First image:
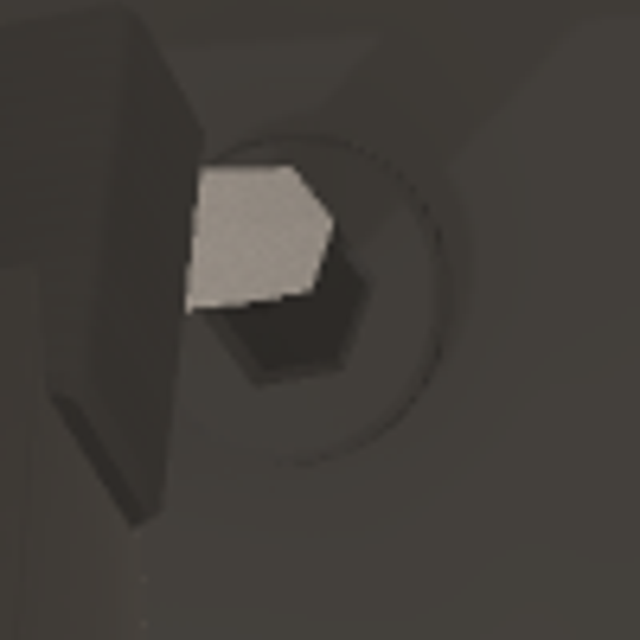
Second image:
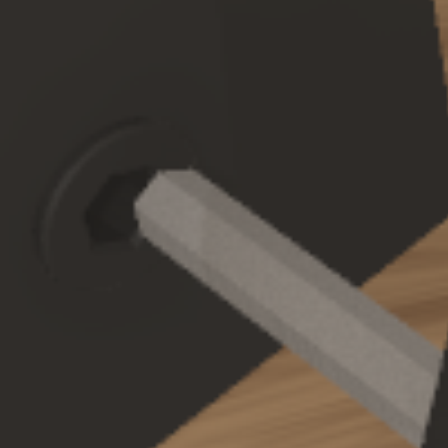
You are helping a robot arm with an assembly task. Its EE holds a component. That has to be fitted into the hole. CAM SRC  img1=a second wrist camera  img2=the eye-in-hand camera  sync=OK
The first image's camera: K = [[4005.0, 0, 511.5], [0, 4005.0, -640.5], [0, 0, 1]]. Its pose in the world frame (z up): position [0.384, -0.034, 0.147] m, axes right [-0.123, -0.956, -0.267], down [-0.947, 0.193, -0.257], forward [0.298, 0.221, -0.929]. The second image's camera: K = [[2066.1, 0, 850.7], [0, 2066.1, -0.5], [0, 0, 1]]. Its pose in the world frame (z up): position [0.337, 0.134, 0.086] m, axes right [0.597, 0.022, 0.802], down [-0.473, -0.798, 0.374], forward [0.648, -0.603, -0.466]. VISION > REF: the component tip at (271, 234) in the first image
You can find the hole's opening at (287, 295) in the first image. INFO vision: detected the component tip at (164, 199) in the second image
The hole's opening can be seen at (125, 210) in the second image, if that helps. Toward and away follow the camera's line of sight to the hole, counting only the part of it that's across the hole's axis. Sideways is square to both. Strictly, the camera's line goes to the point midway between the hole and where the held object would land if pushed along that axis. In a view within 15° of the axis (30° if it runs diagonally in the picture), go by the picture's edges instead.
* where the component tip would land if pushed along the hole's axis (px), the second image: (153, 192)
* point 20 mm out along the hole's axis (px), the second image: (299, 325)
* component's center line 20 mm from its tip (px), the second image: (323, 318)
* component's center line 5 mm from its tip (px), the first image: (232, 237)
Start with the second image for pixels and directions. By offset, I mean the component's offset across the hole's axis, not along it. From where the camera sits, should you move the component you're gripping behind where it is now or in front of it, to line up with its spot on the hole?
In front
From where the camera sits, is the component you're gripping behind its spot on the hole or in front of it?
Behind
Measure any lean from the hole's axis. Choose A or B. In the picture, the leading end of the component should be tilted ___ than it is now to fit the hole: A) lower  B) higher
A
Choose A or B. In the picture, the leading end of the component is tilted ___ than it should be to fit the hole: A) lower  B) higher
B
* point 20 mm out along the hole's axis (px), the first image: (128, 275)
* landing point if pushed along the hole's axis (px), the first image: (281, 236)
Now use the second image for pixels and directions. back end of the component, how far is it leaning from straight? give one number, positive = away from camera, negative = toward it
-4°
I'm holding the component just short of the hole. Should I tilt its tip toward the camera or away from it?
Toward the camera.
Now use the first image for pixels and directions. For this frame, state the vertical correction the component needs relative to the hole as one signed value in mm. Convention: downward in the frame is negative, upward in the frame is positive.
-3 mm
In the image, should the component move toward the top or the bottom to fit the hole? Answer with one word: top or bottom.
bottom
